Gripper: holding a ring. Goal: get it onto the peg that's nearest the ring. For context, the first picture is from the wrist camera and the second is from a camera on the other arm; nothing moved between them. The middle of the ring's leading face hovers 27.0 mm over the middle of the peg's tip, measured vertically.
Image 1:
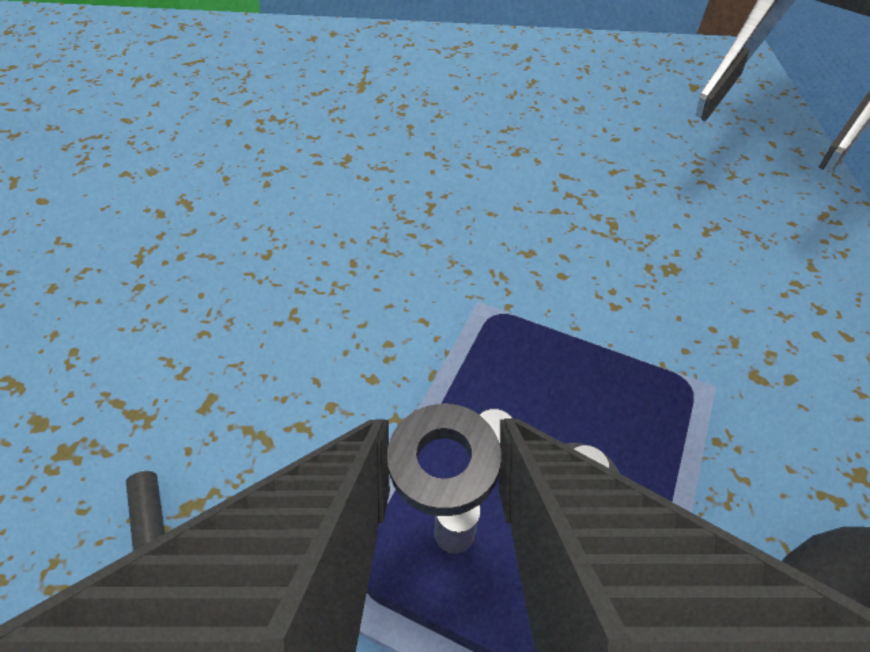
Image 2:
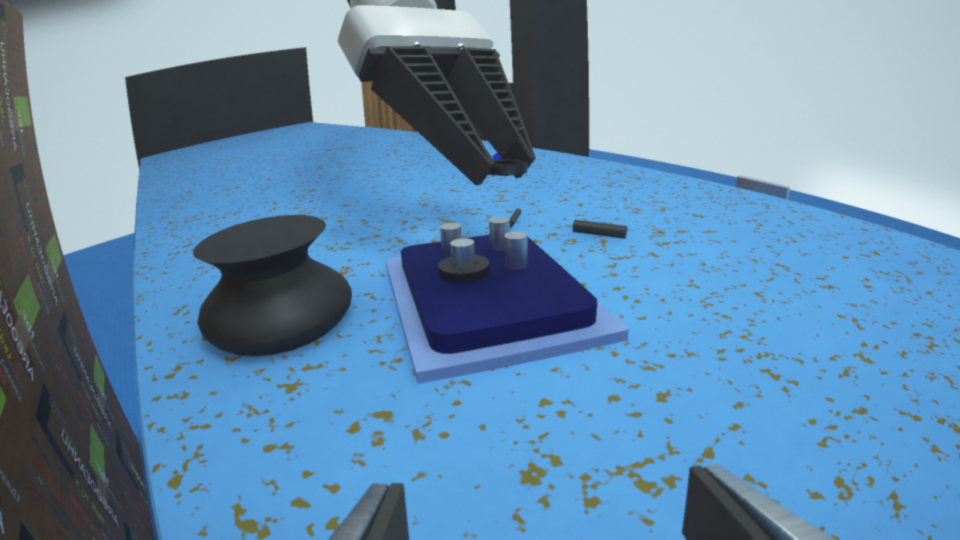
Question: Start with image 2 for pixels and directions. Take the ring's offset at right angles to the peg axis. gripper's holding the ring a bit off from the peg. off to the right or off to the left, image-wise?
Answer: to the right
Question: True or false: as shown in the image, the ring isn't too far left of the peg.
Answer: True
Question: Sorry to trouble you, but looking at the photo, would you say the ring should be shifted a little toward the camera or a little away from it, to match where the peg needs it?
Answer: toward
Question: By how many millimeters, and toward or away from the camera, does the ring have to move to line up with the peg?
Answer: 3.1 mm toward the camera.
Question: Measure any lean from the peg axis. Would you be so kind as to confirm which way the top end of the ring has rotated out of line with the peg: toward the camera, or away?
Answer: Away
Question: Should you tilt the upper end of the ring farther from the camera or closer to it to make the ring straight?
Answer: closer
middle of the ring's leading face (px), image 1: [444, 463]
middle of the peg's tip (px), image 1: [458, 509]
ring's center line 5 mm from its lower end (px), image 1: [444, 453]
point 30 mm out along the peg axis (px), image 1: [465, 458]
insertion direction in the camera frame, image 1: [-0.03, 0.63, 0.77]
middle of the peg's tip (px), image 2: [499, 219]
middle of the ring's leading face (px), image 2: [504, 171]
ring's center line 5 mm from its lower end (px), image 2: [504, 163]
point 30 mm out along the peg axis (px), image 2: [497, 167]
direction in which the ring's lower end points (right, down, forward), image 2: [0.02, 0.93, 0.36]
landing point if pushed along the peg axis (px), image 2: [505, 217]
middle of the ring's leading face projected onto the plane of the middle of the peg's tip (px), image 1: [439, 509]
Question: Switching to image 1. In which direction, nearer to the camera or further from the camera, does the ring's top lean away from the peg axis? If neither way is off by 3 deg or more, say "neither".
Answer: neither
